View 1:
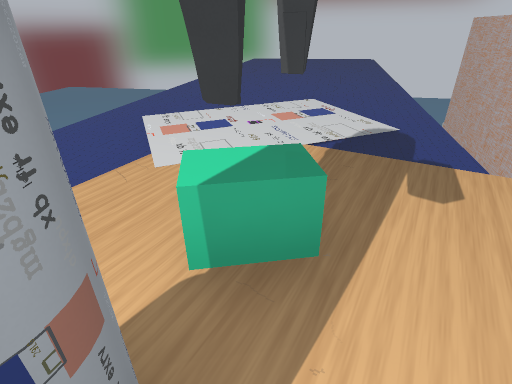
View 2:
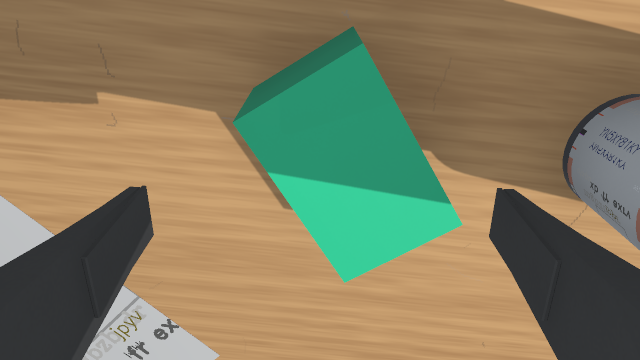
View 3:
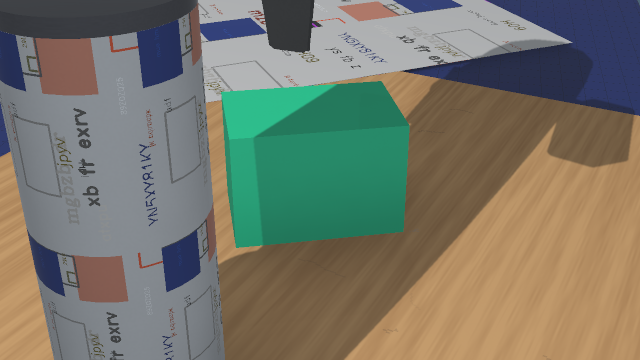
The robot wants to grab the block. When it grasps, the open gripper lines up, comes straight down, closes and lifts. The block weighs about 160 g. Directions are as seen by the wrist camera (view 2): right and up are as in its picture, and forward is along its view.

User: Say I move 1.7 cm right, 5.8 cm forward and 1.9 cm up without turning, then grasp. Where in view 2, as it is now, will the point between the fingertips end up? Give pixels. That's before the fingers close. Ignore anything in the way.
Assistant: (365, 151)

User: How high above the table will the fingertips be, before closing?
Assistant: 2.8 cm

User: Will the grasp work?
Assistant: Yes

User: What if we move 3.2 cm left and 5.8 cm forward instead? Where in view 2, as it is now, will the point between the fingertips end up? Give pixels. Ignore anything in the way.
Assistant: (235, 201)

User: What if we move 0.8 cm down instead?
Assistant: (322, 241)

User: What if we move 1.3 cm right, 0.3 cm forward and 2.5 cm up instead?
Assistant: (369, 115)

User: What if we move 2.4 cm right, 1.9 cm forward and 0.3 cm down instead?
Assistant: (402, 218)
